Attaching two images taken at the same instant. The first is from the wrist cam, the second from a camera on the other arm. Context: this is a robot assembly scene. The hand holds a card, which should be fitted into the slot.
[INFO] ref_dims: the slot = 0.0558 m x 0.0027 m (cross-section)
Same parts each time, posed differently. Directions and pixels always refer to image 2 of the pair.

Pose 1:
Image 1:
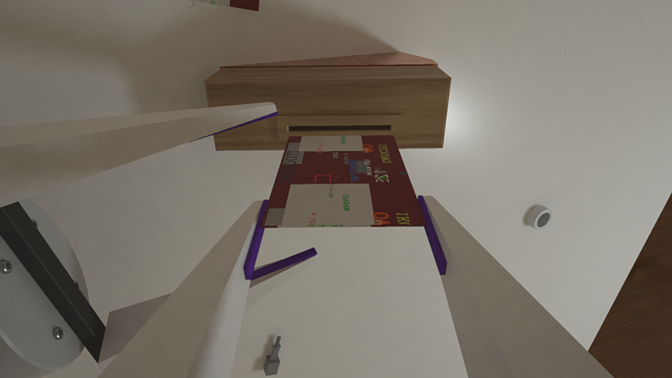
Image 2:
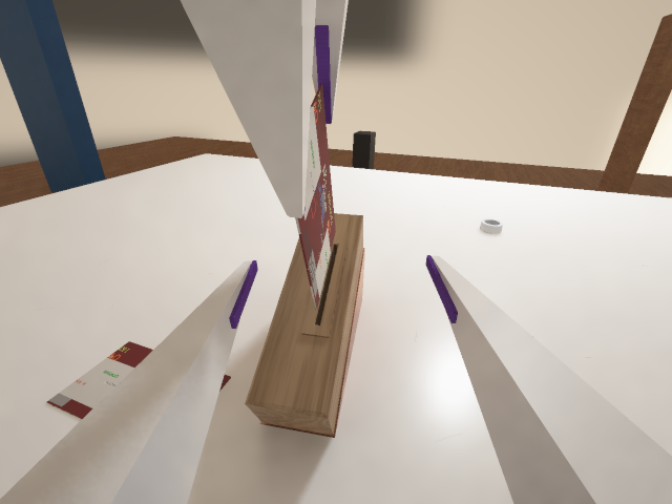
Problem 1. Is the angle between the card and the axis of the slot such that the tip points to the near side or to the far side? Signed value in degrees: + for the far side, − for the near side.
0
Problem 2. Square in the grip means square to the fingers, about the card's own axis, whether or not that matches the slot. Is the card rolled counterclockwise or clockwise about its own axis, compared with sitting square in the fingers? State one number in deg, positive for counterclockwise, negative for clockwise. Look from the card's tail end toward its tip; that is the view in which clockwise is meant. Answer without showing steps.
-1
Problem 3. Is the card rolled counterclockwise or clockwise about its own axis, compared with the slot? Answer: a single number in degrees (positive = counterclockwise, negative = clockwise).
0
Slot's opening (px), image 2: [327, 280]

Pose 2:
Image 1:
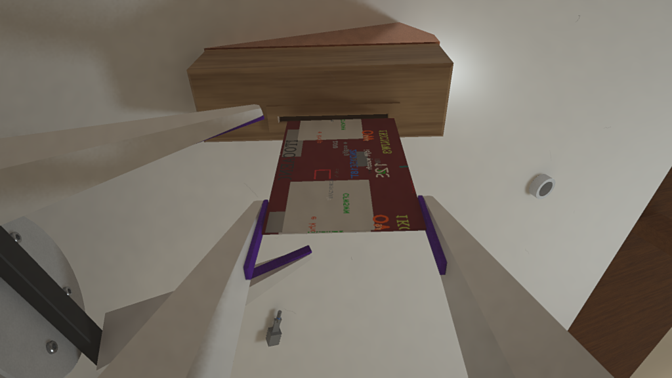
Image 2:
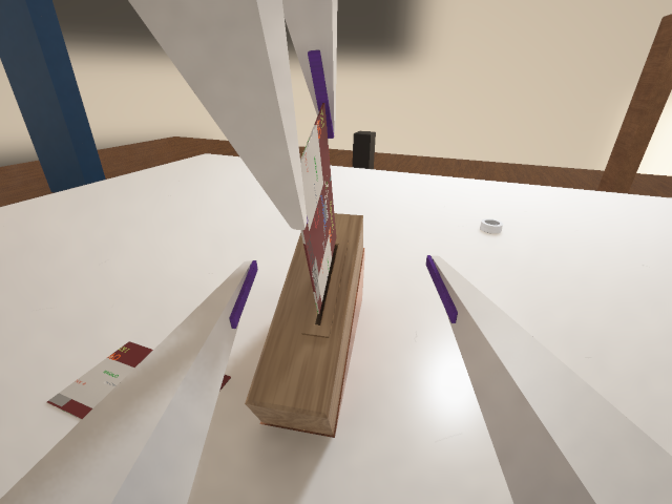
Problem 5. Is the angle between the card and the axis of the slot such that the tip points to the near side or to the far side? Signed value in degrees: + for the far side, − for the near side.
0
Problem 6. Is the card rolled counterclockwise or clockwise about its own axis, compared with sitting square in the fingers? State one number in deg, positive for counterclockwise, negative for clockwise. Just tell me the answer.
0
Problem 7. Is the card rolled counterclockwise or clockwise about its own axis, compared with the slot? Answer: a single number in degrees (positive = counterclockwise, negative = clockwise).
0
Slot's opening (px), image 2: [327, 280]
